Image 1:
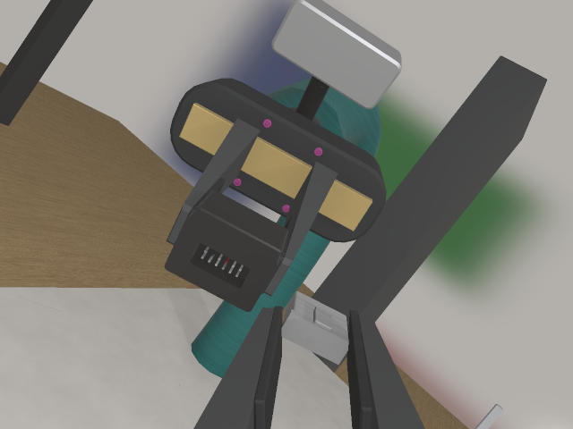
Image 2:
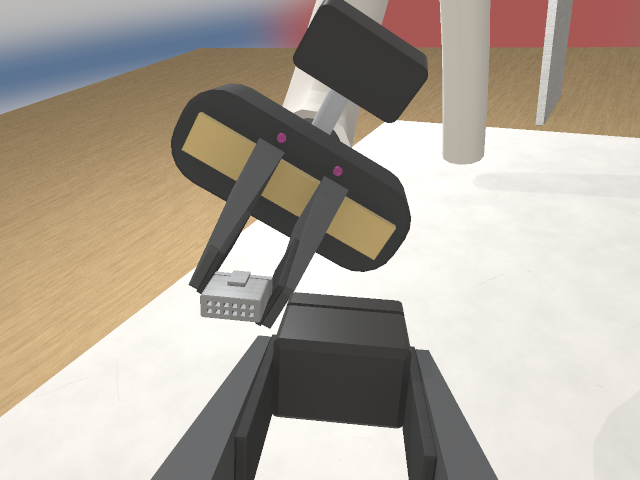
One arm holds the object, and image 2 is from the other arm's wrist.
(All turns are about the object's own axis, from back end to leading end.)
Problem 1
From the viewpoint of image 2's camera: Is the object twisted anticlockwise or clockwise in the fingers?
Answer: anticlockwise
